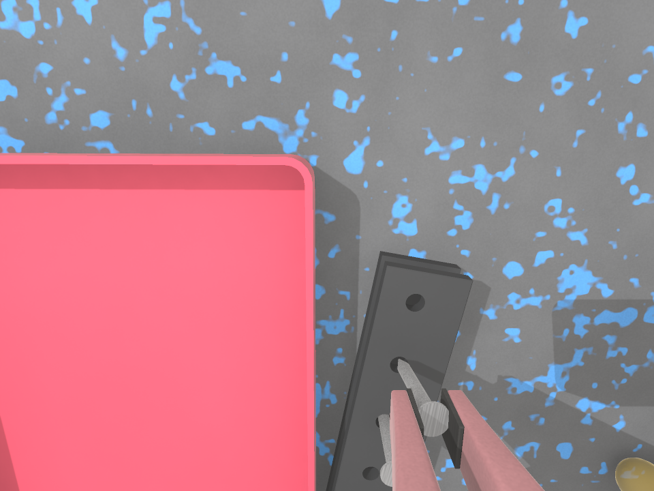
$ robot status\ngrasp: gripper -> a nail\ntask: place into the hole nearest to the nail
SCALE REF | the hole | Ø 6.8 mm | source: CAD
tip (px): [399, 359]
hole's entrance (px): [399, 364]
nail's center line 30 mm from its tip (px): [424, 405]
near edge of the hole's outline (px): [396, 357]
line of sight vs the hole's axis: 34°
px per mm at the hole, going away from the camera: 2.4
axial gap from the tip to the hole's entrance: 1.4 mm
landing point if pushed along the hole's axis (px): [398, 357]

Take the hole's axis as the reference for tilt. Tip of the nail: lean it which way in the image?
Right

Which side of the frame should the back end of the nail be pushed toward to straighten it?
Left

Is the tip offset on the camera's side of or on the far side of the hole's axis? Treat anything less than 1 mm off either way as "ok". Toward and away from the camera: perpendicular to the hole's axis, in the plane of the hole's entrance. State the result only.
camera's side

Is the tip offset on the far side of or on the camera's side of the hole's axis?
camera's side

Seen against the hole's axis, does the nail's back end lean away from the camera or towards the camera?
towards

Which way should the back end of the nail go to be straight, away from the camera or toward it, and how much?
Away from the camera, 6 degrees.
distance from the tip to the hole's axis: 3.1 mm
